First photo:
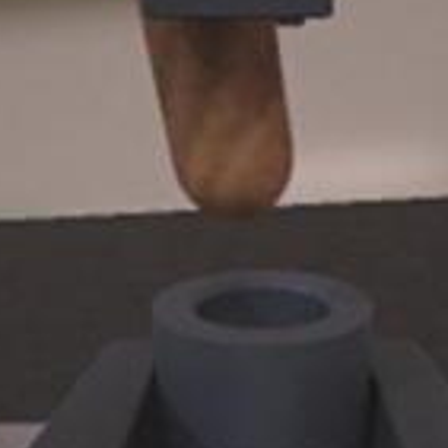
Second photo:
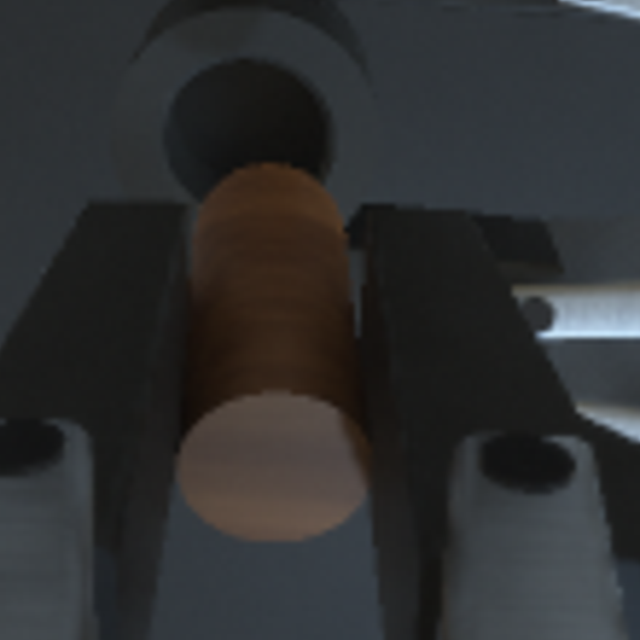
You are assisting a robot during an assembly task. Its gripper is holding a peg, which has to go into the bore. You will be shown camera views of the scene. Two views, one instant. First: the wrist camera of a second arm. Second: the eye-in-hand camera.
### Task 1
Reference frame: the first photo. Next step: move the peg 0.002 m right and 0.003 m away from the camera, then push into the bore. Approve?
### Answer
Not yet. Tilt the peg's back end 10° right and 2° away from the camera, pivoting on its leading end. Then make that move, and push it straight in.
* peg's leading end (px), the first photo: [244, 216]
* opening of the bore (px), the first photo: [262, 302]
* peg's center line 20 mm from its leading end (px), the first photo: [211, 35]
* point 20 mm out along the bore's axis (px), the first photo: [262, 143]
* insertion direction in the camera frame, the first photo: [0.00, 0.92, 0.40]
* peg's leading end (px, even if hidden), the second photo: [268, 202]
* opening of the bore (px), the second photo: [244, 142]
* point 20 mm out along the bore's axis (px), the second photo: [237, 208]
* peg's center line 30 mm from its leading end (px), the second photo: [273, 395]
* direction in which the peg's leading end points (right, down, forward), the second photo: [0.00, -0.51, 0.86]
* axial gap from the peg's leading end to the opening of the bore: 0.012 m
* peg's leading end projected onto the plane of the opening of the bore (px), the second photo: [270, 163]
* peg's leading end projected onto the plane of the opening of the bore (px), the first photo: [245, 309]
